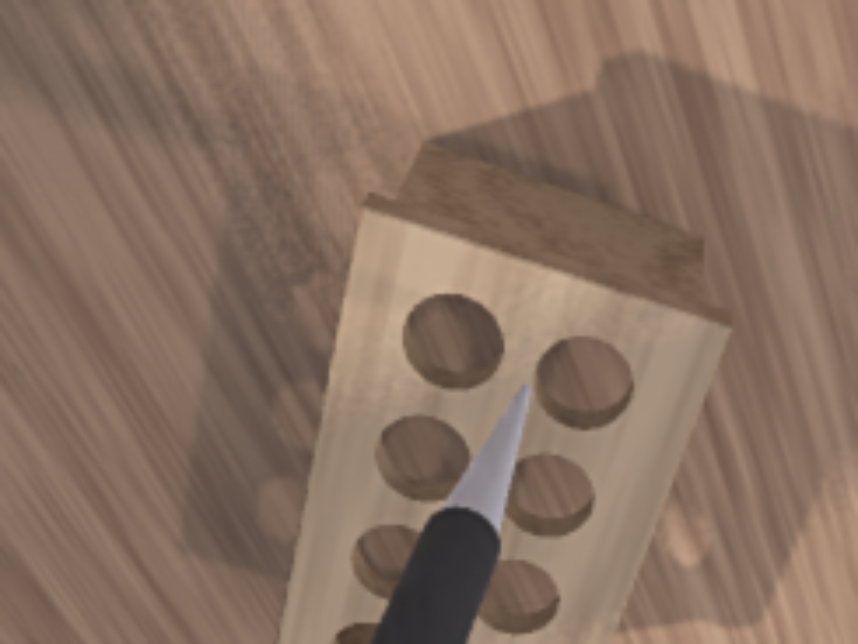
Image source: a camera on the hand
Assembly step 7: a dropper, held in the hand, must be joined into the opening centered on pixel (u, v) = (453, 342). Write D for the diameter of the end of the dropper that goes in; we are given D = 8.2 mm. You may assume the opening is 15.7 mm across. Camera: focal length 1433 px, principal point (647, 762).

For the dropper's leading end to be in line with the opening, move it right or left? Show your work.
Tip at (525, 390), opening at (453, 342)
Gap along the axis ≈ 17.1 mm
Pushed straight in, it lands at (534, 341)
Its miss has a component of 79.1 px right
Scale that way ≈ 6.6 px/mm
Offset = 79.1 / 6.6 = 12.0 mm
=> left
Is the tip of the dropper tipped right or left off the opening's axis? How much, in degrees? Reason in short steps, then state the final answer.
Tip at (525, 390)
50 mm back along its center line: (448, 573)
If it were straight, that would be at (489, 575)
The difference has a component of 39.8 px left
At about 8.59 px/mm, that's 39.8 / 8.59 = 4.6 mm
Its rear end leans asin(4.6 / 50) = 5° that way, so its tip points right
=> right, 5°
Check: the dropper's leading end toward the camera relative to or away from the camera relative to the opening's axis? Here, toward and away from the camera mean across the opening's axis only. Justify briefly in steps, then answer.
Tip at (525, 390), opening at (453, 342)
Gap along the axis ≈ 17.1 mm
Pushed straight in, it lands at (534, 341)
Its miss has a component of 24.5 px toward the camera
Scale that way ≈ 6.11 px/mm
Offset = 24.5 / 6.11 = 4.0 mm
=> toward
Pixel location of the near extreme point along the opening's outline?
(463, 295)
